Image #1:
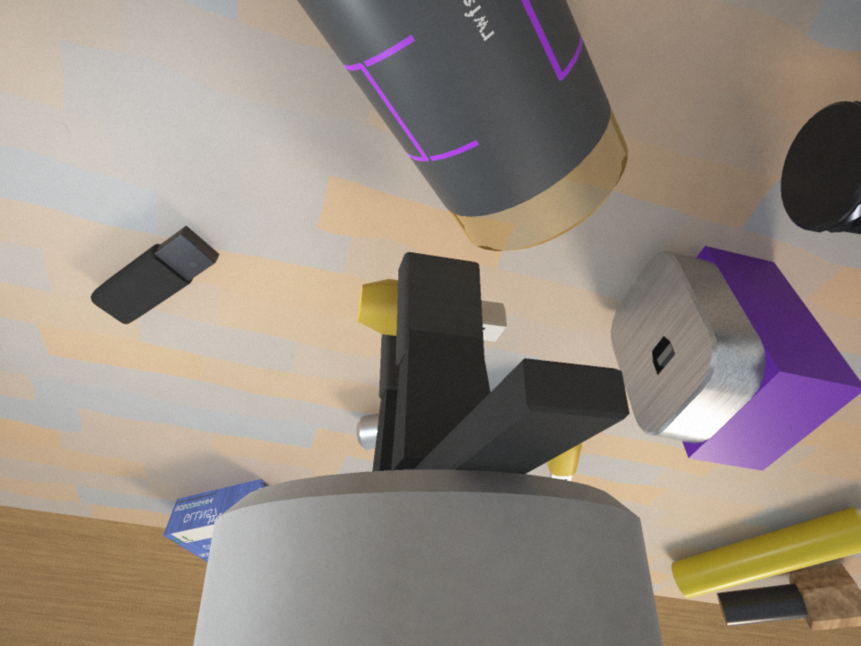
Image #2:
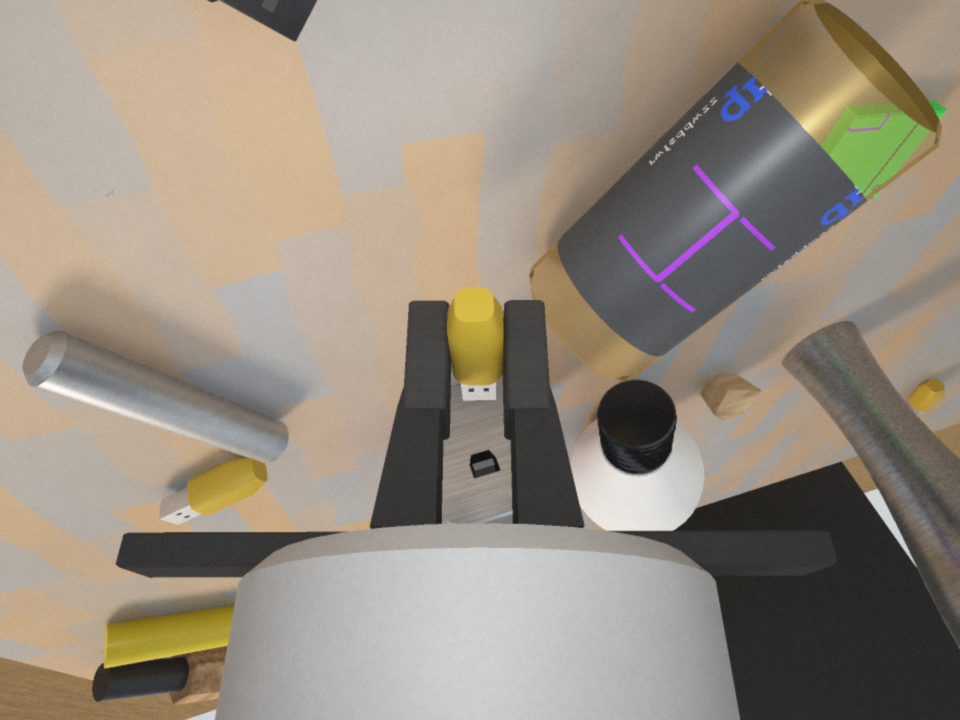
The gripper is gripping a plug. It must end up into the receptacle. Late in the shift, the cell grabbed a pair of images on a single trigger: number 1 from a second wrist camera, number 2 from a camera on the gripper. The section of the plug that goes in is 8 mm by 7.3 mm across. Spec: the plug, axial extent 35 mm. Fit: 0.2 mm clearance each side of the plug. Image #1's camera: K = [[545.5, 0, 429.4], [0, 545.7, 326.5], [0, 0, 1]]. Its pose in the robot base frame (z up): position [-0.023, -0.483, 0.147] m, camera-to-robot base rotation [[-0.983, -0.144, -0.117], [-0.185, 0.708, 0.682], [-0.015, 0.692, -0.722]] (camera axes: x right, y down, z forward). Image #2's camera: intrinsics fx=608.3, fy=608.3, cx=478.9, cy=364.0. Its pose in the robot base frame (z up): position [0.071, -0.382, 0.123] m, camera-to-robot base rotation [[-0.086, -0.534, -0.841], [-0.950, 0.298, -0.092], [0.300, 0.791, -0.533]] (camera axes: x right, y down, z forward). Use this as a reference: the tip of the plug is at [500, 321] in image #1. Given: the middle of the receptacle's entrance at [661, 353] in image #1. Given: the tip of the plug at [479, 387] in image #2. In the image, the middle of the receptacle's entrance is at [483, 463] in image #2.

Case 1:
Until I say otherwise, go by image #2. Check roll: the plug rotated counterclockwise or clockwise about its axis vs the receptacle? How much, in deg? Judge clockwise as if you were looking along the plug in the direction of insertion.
clockwise, 17 degrees

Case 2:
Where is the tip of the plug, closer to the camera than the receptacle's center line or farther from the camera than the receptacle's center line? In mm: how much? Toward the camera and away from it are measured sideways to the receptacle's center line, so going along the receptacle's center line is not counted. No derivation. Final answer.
farther, 0.1 mm

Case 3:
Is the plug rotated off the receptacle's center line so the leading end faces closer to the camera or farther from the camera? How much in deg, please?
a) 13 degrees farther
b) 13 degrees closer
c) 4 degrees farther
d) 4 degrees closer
c

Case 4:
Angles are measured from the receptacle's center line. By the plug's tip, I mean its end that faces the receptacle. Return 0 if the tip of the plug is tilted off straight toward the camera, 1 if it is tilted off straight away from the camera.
1
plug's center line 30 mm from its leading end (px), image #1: [381, 306]
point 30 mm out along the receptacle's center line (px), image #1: [554, 332]
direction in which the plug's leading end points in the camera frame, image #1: [0.97, 0.12, 0.19]
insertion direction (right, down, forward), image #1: [0.97, 0.19, 0.16]
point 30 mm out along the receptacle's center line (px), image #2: [481, 416]
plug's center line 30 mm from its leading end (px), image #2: [475, 318]
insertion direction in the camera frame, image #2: [0.03, 0.55, 0.83]
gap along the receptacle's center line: 44.4 mm
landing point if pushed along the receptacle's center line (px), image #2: [483, 462]
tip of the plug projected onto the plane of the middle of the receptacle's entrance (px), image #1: [661, 353]
